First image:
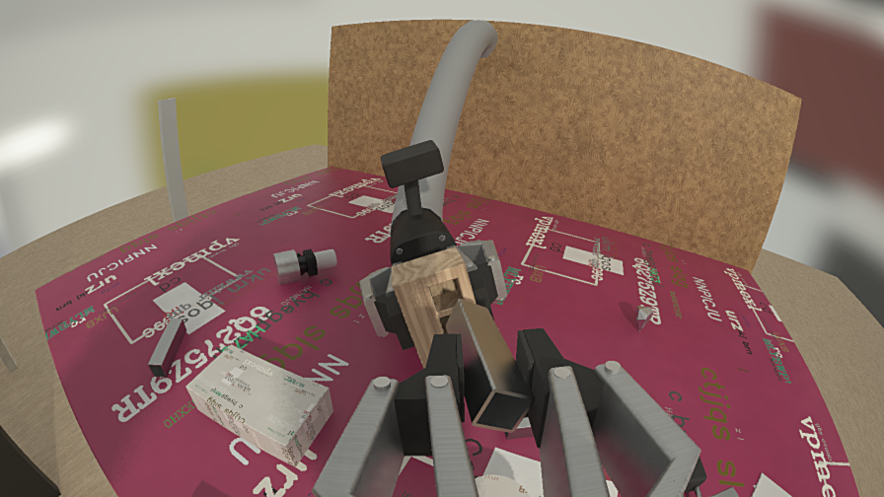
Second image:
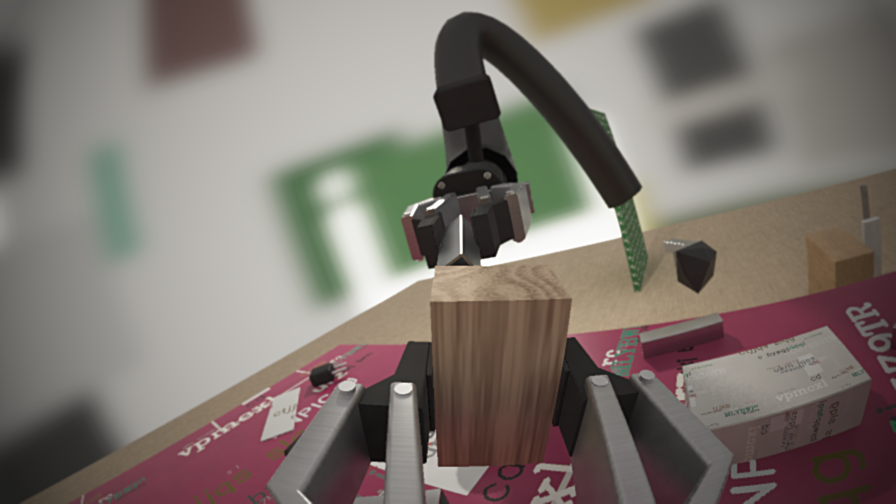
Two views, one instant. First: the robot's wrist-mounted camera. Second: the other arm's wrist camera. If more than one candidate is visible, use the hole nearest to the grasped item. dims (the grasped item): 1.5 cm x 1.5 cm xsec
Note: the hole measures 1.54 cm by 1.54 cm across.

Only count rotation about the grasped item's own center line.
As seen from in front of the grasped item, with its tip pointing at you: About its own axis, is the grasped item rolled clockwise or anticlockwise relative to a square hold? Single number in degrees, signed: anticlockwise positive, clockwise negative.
26

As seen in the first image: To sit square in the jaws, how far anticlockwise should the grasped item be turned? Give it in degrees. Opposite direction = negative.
26

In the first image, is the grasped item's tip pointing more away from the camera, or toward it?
away

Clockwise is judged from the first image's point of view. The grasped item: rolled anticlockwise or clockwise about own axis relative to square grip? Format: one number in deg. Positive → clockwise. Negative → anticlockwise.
26
